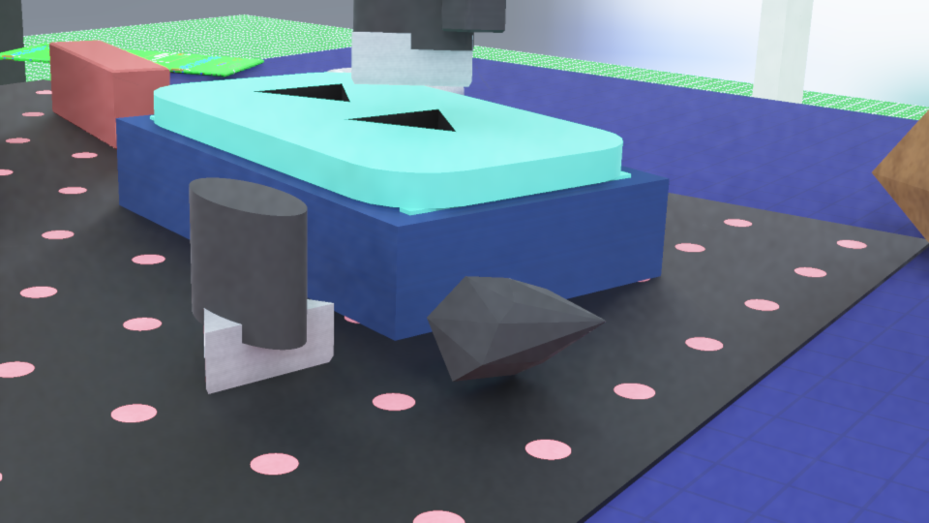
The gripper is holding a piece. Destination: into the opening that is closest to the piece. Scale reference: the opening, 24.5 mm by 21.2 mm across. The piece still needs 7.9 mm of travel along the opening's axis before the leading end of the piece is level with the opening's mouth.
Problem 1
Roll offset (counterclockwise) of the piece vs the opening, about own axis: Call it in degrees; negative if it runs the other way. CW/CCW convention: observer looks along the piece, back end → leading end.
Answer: 23

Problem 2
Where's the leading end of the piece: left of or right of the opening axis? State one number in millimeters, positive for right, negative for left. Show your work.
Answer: Leading end at [411, 83], opening at [413, 119]
Gap along the axis ≈ 7.9 mm
Pushed straight in, it lands at [410, 122]
Its miss has a component of 2.5 px left
Scale that way ≈ 4.92 px/mm
Offset = 2.5 / 4.92 = 0.5 mm
Answer: -0.5

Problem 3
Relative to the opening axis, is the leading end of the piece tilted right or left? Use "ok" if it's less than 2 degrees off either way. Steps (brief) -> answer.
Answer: Leading end at [411, 83]
10 mm back along its center line: [412, 33]
If it were straight, that would be at [412, 33]
The difference has a component of 0.4 px left
At about 5.04 px/mm, that's 0.4 / 5.04 = 0.1 mm
Its back end leans asin(0.1 / 10) = 1° that way, so its leading end points right
Answer: ok

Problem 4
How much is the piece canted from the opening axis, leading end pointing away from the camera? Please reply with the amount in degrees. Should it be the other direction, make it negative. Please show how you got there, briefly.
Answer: If it were straight, the piece would be seen about 81° from end-on
It's seen about 87° from end-on
Its back end leans 87 - 81 = 6° farther from the camera, so its leading end points closer to the camera
Answer: -6

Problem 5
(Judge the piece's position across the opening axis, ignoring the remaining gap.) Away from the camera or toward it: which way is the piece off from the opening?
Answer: toward

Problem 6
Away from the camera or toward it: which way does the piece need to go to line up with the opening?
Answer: away
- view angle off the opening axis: 79 degrees
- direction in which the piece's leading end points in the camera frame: [-0.03, 0.98, 0.18]
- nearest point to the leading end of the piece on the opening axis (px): [414, 81]
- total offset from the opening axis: 3.4 mm
